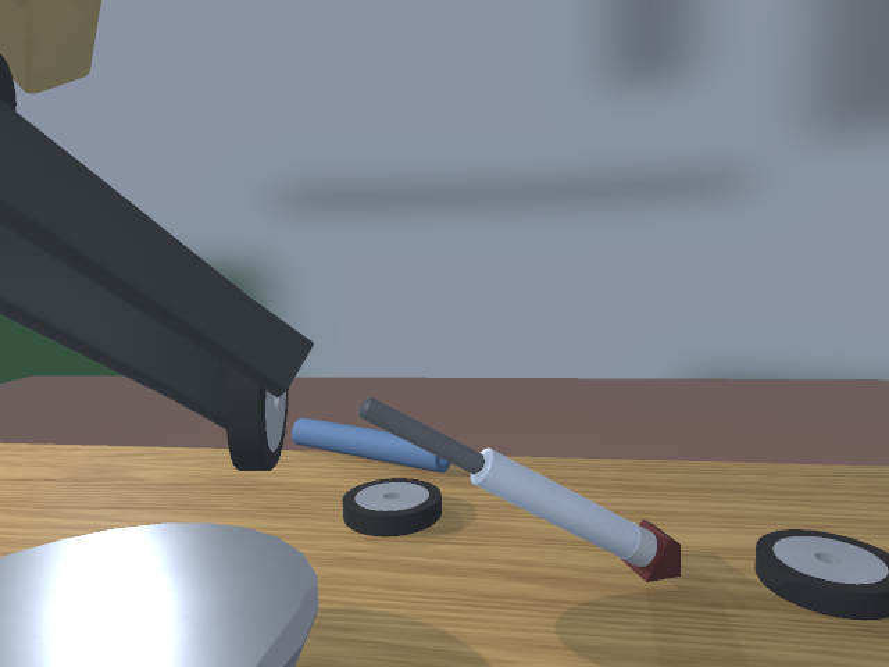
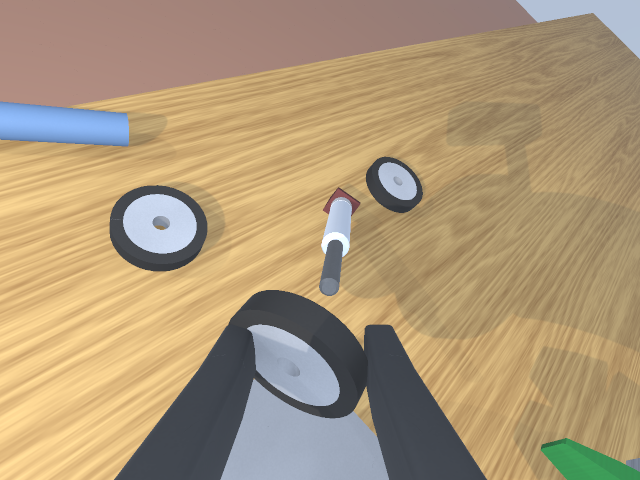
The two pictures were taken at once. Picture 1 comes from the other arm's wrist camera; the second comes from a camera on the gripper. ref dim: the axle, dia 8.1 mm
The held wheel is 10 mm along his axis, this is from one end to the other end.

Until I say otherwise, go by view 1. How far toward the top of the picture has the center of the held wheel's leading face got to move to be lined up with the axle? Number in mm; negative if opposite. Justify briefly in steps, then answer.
Leading end at (276, 396), axle at (362, 405)
Gap along the axis ≈ 27.1 mm
Pushed straight on, it lands at (347, 431)
Its miss has a component of 29.8 px toward the bottom of the picture
Scale that way ≈ 2.93 px/mm
Offset = 29.8 / 2.93 = 10.2 mm
So: 10.2
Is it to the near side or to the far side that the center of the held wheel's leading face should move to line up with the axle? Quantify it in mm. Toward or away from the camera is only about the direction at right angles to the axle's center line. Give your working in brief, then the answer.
View 1: leading end at (276, 396), axle at (362, 405)
View 2: leading end at (304, 344), axle at (328, 288)
Let g be the gap along the axis, d the offset away from view 1's camera, and s the offset downward in view 1
s ≈ 10.2 mm
In view 1 it looks 27.0 mm out along the axis: 0.98 g + 0.21 d = 27.0
In view 2 it looks -5.4 mm across the axis (right is positive): -0.96 d - 0.29 s = -5.4
Solving: g = 27.0 mm, d = 2.5 mm
So: near side, 2.5 mm
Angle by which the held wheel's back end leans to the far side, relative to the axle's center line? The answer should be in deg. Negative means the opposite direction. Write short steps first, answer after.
If it were straight, the held wheel would be seen about 85° from end-on
It's seen about 100° from end-on
Its back end leans 100 - 85 = 15° to the far side, so its leading end points to the near side
So: 15
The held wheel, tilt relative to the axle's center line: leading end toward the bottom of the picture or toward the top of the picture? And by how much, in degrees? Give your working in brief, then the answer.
Leading end at (276, 396)
10 mm back along its center line: (246, 396)
If it were straight, that would be at (249, 382)
The difference has a component of 13.3 px toward the bottom of the picture
At about 3.08 px/mm, that's 13.3 / 3.08 = 4.3 mm
Its back end leans asin(4.3 / 10) = 25° that way, so its leading end points toward the top of the picture
So: up, 25 degrees
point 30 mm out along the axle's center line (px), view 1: (284, 365)
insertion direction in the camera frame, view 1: [0.84, 0.48, 0.27]
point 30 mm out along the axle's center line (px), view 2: (322, 328)
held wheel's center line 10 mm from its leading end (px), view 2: (288, 366)
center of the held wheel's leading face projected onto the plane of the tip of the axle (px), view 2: (312, 305)
